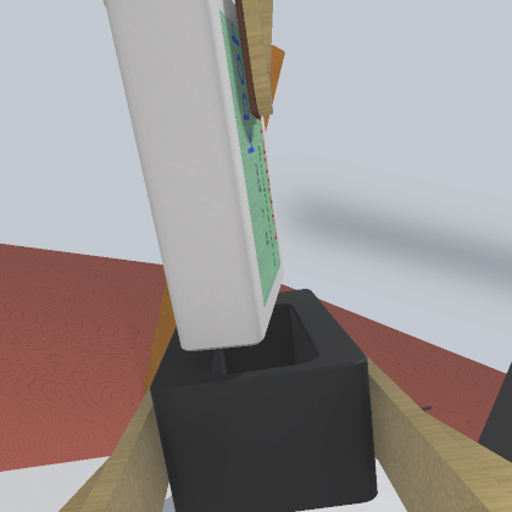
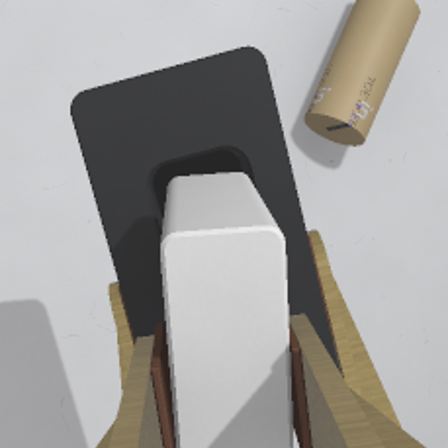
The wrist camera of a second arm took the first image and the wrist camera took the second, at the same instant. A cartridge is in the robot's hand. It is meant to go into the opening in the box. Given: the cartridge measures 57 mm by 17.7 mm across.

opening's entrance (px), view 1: (257,331)
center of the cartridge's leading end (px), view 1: (241,306)
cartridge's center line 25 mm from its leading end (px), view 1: (224,204)
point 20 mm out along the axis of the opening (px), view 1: (246,253)
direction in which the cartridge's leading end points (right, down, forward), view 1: [0.17, 0.91, 0.38]
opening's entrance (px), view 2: (227,290)
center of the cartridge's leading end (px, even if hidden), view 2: (216,303)
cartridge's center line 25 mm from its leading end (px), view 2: (221,338)
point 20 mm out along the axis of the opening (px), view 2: (232,305)
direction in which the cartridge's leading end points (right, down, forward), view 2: [-0.01, -0.29, 0.96]
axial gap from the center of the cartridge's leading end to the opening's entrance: 7 mm
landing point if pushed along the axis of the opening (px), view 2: (215,298)
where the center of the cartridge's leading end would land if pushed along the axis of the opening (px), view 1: (245,334)
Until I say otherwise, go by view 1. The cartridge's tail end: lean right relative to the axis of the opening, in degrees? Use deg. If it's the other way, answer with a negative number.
-1
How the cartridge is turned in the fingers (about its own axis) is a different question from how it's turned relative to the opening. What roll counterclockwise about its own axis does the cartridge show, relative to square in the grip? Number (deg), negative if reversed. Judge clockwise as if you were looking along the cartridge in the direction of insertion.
-4
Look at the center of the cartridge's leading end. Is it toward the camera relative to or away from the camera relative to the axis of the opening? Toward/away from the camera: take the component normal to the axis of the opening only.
toward
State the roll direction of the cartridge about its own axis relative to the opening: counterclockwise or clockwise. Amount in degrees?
11° clockwise
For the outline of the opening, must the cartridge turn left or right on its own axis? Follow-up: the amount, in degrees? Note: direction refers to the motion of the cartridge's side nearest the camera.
11° right
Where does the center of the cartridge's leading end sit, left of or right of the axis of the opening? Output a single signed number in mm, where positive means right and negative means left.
-3
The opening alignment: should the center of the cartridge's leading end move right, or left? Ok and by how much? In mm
3 mm right
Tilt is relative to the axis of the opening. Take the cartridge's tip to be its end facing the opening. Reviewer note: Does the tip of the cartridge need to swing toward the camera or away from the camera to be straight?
The tip needs to swing 5° toward the camera.
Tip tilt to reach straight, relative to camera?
5° toward the camera.
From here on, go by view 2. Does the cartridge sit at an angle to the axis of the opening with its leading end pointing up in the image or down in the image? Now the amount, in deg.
5° up
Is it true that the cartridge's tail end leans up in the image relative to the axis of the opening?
no
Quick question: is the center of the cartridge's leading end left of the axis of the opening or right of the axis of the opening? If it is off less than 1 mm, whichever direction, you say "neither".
left
